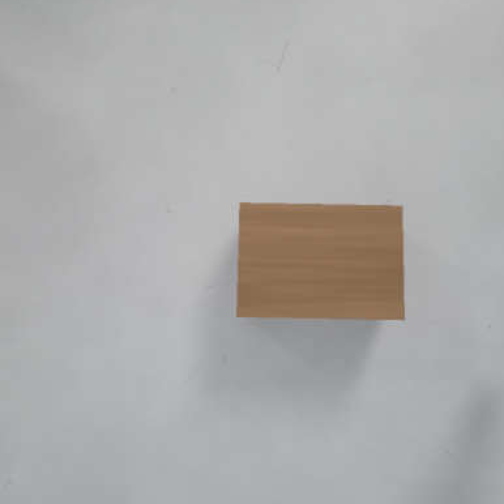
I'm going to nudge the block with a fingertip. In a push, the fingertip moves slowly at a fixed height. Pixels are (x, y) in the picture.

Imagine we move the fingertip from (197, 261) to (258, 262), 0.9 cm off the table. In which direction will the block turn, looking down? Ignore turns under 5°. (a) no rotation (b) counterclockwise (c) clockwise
a

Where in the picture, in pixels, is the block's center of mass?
(316, 264)

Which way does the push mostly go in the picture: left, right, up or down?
right
